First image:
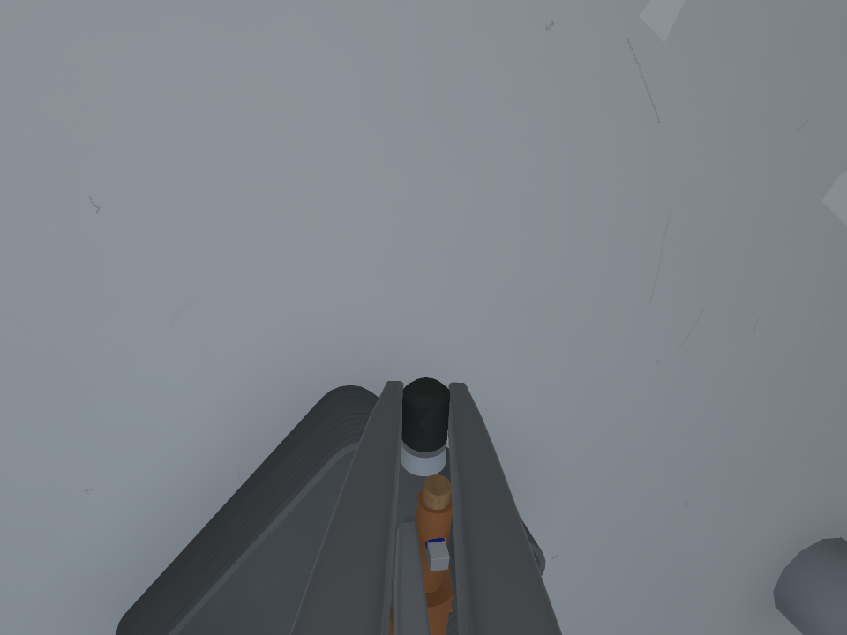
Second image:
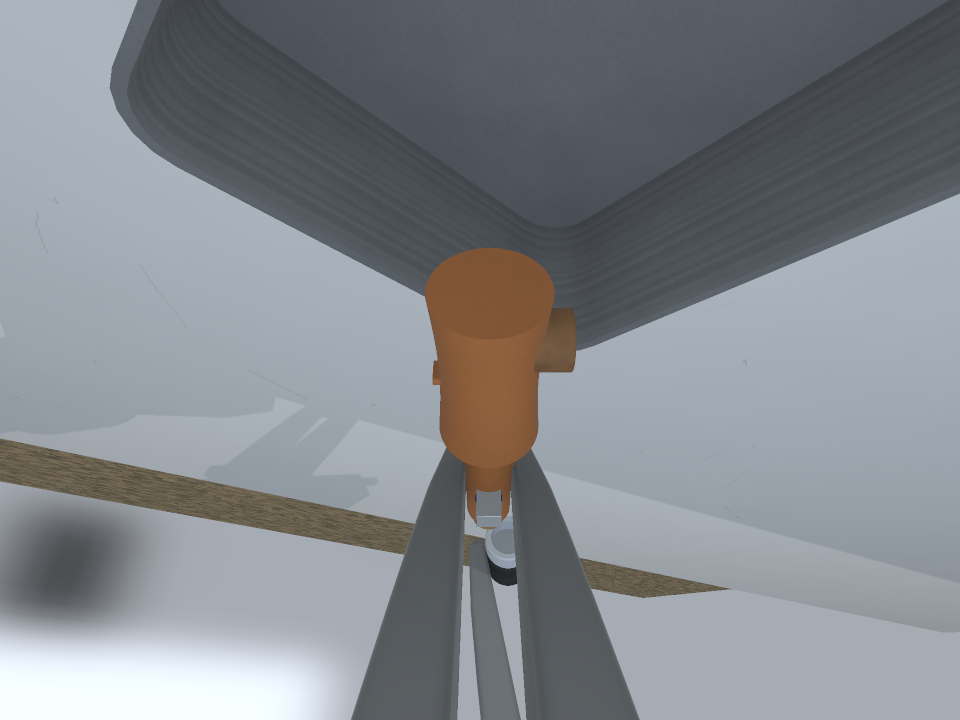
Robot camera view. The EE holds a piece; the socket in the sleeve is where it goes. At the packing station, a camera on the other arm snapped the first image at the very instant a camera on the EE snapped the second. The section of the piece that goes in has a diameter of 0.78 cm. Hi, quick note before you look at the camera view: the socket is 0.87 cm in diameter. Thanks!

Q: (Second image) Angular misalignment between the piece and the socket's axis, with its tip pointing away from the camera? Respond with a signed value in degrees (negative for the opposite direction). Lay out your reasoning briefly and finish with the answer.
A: Tip at x=488, y=515
50 mm back along its center line: x=488, y=398
If it were straight, that would be at x=481, y=408
The difference has a component of 9.9 px away from the camera
At about 4.62 px/mm, that's 9.9 / 4.62 = 2.1 mm
Its rear end leans asin(2.1 / 50) = 2° that way, so its tip points towards the camera
Final answer: -2
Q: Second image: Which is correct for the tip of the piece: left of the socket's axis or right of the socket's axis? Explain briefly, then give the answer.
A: Tip at x=488, y=515, socket at x=507, y=537
Gap along the axis ≈ 11.0 mm
Pushed straight in, it lands at x=489, y=531
Its miss has a component of 18.3 px left
Scale that way ≈ 3.83 px/mm
Offset = 18.3 / 3.83 = 4.8 mm
Final answer: left
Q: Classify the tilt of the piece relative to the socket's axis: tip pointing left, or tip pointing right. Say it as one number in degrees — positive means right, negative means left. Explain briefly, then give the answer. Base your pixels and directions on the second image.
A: Tip at x=488, y=515
50 mm back along its center line: x=488, y=398
If it were straight, that would be at x=481, y=408
The difference has a component of 7.4 px right
At about 5.43 px/mm, that's 7.4 / 5.43 = 1.4 mm
Its rear end leans asin(1.4 / 50) = 2° that way, so its tip points left
Final answer: -2
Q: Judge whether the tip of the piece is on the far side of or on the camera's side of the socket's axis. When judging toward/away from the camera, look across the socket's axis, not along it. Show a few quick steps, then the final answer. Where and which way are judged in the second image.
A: The second image: tip at x=488, y=515, socket at x=507, y=537
The first image: tip at x=437, y=484, socket at x=423, y=461
Let g be the gap along the axis, d the offset away from the second image's camera, and s the offset to the right in the second image
s ≈ -4.8 mm
In the second image it looks 5.2 mm out along the axis: 0.34 g + 0.94 d + 0.04 s = 5.2
In the first image it looks 6.1 mm out along the axis: 0.73 g - 0.67 d + 0.15 s = 6.1
Solving: g = 11.0 mm, d = 1.8 mm
Final answer: far side
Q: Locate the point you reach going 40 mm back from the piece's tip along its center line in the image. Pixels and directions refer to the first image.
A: x=426, y=574
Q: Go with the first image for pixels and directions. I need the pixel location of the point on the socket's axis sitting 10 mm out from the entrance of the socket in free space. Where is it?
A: x=421, y=488
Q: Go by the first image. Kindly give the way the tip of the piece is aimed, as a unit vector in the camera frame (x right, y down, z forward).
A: [0.06, -0.87, -0.49]
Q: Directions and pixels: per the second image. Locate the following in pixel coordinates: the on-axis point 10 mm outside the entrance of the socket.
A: x=507, y=522
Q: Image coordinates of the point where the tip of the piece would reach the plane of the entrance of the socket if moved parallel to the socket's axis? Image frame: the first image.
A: x=439, y=454
